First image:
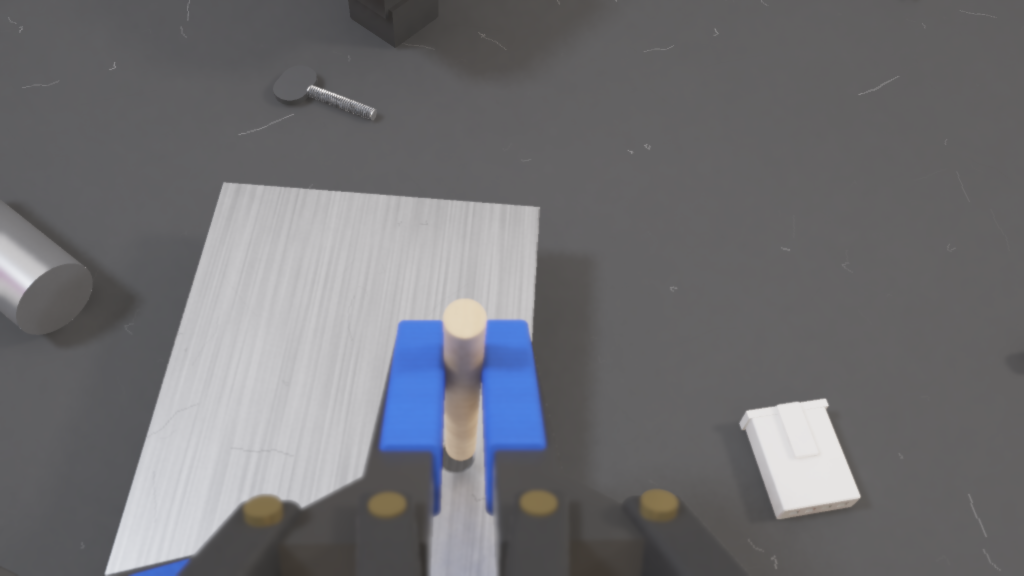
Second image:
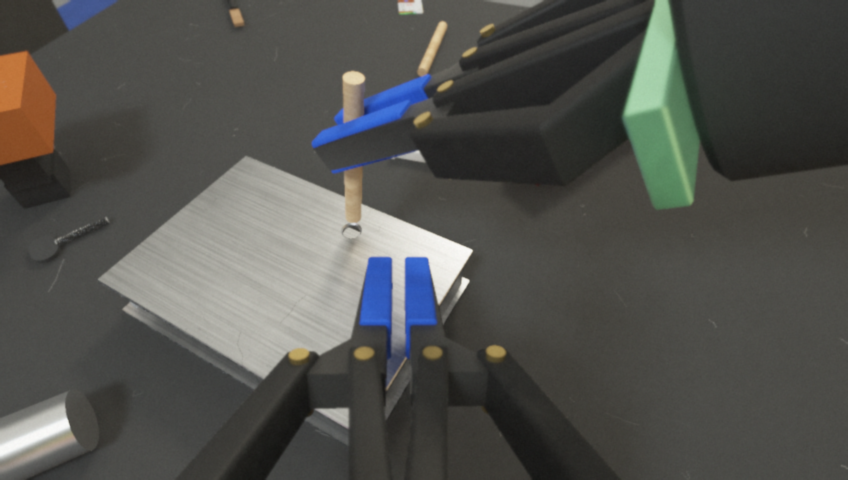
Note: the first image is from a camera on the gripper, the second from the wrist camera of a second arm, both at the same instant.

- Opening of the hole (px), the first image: (455, 454)
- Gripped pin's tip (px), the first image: (460, 445)
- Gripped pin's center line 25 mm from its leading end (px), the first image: (462, 406)
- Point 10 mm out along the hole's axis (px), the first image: (455, 436)
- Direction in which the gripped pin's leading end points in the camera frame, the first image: [-0.06, 0.45, 0.89]
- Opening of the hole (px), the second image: (351, 230)
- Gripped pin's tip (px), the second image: (353, 217)
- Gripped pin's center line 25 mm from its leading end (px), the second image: (353, 173)
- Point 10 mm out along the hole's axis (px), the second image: (348, 214)
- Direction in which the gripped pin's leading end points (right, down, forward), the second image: [-0.12, 0.61, 0.78]
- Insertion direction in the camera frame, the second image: [-0.01, 0.64, 0.77]
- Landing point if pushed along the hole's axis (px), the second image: (355, 229)
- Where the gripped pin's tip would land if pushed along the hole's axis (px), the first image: (460, 459)

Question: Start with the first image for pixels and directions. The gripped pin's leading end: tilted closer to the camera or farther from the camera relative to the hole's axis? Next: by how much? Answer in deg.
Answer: 6.4° farther

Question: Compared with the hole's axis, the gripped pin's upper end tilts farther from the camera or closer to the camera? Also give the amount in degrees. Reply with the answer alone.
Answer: 6.4° closer

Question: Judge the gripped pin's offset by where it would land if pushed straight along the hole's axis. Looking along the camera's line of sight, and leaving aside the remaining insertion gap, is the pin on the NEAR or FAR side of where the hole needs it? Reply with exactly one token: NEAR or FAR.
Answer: NEAR

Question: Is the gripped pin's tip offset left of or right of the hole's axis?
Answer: Right

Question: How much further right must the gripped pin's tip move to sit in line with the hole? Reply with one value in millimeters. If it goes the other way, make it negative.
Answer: -1

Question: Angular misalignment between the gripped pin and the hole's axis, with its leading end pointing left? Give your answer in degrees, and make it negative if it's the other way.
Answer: 0.6

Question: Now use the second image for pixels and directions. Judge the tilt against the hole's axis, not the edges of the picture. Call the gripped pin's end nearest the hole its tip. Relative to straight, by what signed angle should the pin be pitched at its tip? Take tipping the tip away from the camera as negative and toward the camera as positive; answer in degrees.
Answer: +3.2°

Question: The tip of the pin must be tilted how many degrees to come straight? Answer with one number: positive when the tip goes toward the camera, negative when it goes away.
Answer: +3.2°

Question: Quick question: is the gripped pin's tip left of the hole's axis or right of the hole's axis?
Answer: Right
